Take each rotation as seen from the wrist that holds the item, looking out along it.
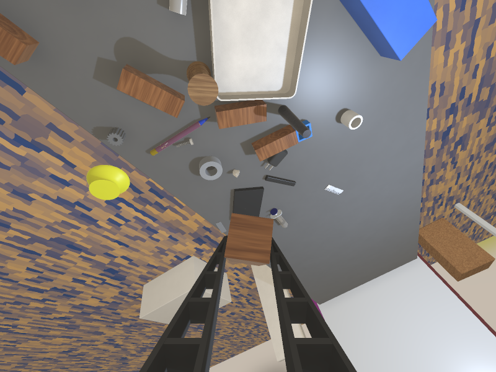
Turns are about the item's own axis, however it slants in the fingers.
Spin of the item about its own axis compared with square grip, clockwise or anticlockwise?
Clockwise
